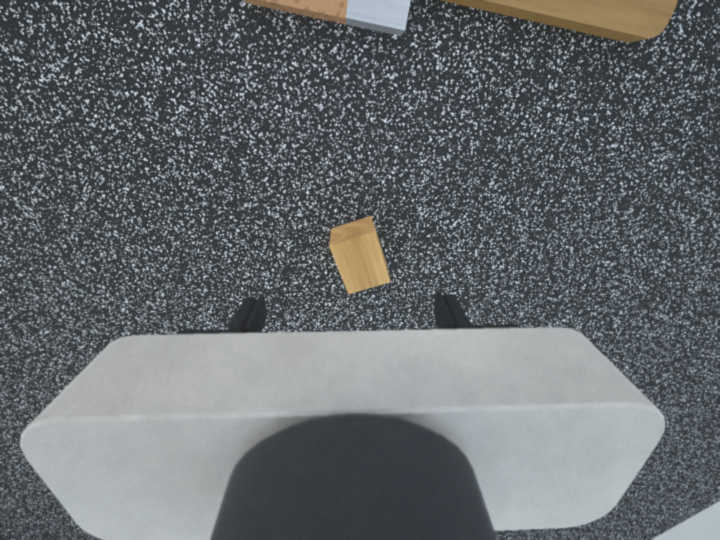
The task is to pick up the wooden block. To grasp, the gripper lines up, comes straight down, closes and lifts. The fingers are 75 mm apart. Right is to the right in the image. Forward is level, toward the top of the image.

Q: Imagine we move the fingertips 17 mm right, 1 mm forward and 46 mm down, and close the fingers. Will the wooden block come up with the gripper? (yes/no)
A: yes

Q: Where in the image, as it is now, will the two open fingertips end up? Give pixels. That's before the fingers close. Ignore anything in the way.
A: (313, 258) and (443, 256)

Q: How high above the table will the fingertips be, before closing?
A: 18 mm

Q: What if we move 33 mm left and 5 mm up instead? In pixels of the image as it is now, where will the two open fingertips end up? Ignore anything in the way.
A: (185, 313) and (361, 310)

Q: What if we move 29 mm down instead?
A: (278, 274) and (421, 272)

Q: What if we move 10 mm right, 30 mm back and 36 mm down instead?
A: (304, 313) and (430, 311)

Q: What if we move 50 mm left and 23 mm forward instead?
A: (134, 260) and (319, 258)
